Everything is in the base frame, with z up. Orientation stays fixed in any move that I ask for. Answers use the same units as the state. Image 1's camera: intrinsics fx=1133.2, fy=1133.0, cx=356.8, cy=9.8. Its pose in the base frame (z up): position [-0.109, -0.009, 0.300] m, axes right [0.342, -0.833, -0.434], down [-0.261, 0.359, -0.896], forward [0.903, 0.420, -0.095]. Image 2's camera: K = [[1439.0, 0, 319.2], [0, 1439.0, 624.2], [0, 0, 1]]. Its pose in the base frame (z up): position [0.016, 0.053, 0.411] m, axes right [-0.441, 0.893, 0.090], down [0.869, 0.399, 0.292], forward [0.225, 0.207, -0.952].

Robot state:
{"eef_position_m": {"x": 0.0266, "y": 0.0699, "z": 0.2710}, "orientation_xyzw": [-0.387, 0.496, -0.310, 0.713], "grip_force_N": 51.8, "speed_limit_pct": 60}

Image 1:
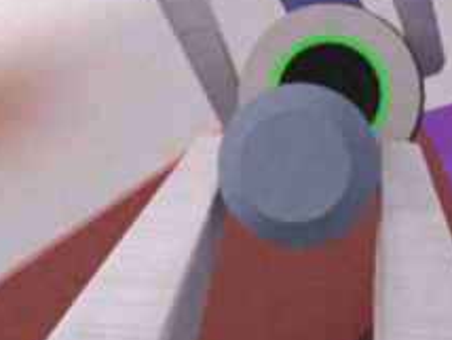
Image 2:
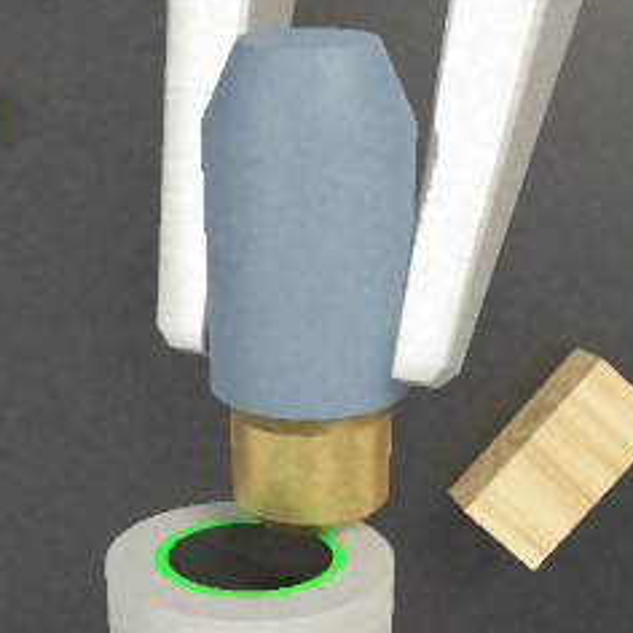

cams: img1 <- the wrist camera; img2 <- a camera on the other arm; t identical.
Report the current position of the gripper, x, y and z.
{"x": 0.0266, "y": 0.0699, "z": 0.2710}
